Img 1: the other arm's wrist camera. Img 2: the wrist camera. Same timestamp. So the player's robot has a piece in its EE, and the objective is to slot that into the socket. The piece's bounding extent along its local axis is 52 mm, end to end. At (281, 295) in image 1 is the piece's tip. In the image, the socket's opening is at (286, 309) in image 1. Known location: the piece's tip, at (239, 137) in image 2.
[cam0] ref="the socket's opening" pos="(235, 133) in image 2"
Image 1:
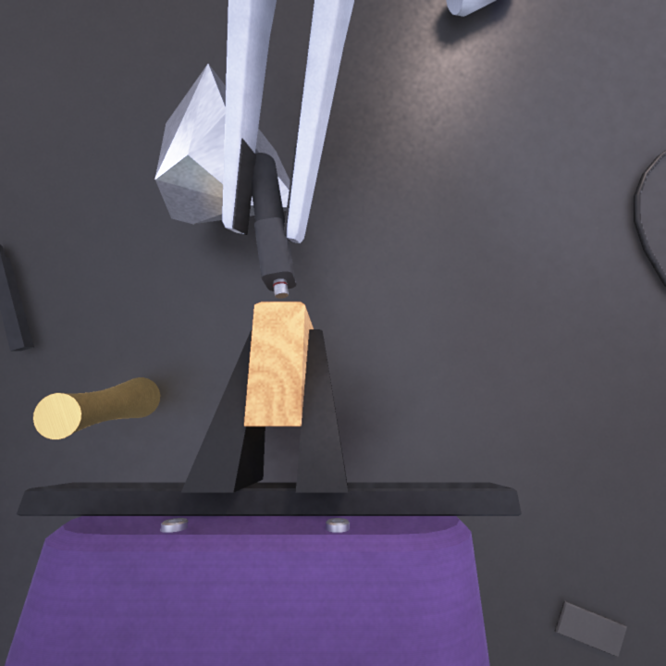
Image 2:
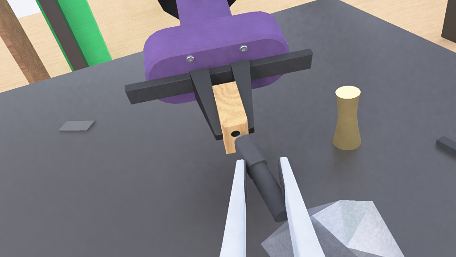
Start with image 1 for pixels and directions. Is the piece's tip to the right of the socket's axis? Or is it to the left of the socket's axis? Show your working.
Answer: Leading end at (281, 295), socket at (286, 309)
Gap along the axis ≈ 4.3 mm
Pushed straight in, it lands at (281, 308)
Its miss has a component of 5.5 px to the left
Scale that way ≈ 3.26 px/mm
Offset = 5.5 / 3.26 = 1.7 mm
So: Left
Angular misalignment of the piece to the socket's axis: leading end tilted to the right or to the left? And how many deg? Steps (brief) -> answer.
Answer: Leading end at (281, 295)
50 mm back along its center line: (262, 168)
If it were straight, that would be at (289, 167)
The difference has a component of 27.5 px to the left
At about 2.89 px/mm, that's 27.5 / 2.89 = 9.5 mm
Its back end leans asin(9.5 / 50) = 11° that way, so its leading end points to the right
So: 11 deg right
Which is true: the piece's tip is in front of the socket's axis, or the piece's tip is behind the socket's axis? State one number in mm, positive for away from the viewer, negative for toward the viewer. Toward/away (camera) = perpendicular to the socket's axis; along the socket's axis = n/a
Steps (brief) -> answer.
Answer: Image 1: leading end at (281, 295), socket at (286, 309)
Image 2: leading end at (239, 137), socket at (235, 133)
Let g be the gap along the axis, d the offset away from image 1's camera, and s the offset to the right in image 1
s ≈ -1.7 mm
In image 1 it looks 4.3 mm out along the axis: 0.94 g - 0.34 d = 4.3
In image 2 it looks 2.6 mm out along the axis: 0.75 g + 0.66 d + 0.09 s = 2.6
Solving: g = 4.3 mm, d = -0.7 mm
So: -0.7
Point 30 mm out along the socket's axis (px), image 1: (291, 227)
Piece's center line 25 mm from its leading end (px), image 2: (259, 171)
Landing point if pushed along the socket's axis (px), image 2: (238, 132)
